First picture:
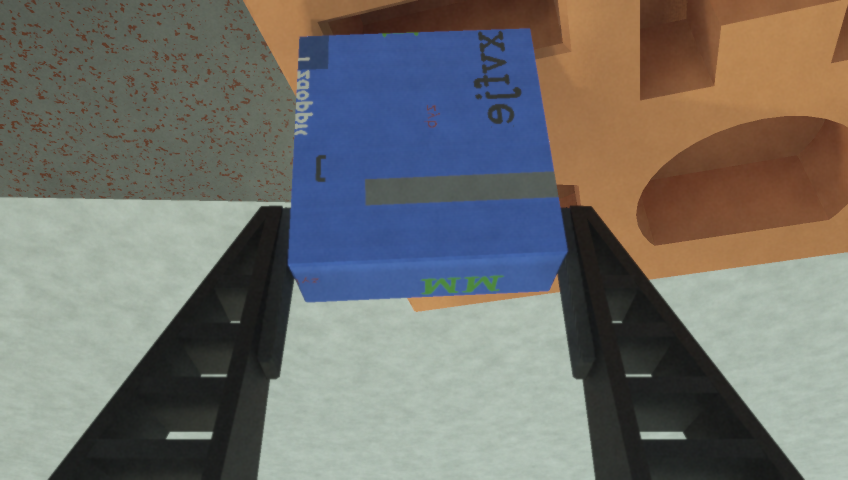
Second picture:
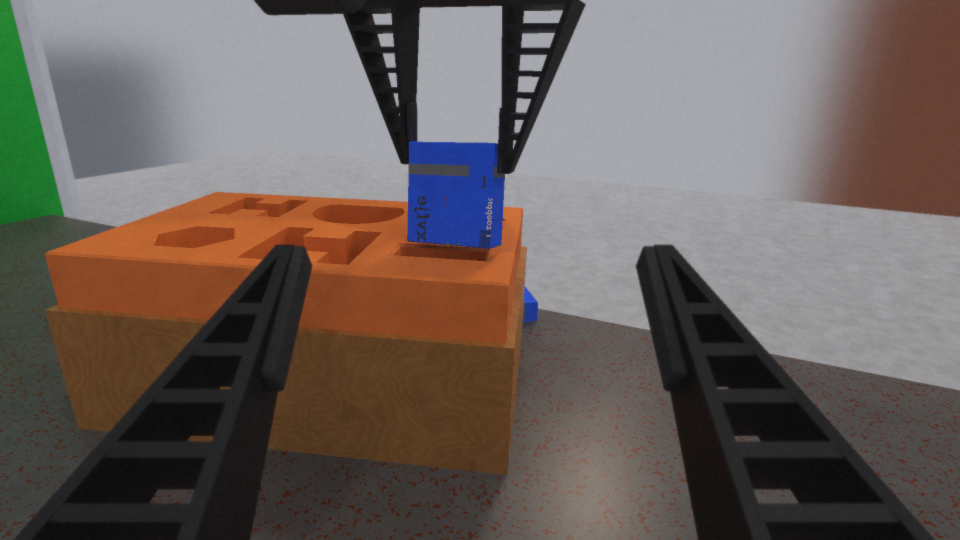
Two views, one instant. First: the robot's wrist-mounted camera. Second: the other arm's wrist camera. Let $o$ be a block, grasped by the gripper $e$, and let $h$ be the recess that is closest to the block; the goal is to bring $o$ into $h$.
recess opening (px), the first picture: x=447, y=37
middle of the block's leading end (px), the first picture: x=415, y=60
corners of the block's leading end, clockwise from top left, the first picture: x=299, y=34, x=529, y=26, x=518, y=82, x=312, y=90
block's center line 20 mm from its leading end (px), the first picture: x=420, y=150
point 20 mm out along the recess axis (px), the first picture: x=449, y=110
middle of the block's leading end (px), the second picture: x=454, y=243
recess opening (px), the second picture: x=440, y=251
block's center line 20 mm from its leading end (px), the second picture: x=455, y=198
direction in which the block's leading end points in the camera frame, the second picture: [-0.04, 0.98, 0.17]
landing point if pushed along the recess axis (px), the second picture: x=454, y=252
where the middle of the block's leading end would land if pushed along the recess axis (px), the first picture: x=415, y=46
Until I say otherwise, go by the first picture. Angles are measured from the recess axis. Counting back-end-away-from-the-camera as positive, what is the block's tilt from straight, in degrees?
10 degrees
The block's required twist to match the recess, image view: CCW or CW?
CCW
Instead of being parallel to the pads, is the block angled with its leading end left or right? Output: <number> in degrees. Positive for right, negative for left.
-3
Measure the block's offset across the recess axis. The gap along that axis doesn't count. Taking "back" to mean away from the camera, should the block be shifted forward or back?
forward
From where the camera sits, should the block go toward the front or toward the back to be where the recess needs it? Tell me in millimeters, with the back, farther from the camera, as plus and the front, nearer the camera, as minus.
-2.0 mm
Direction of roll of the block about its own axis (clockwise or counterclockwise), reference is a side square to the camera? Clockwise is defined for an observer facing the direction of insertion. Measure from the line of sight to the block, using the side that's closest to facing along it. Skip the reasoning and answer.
clockwise
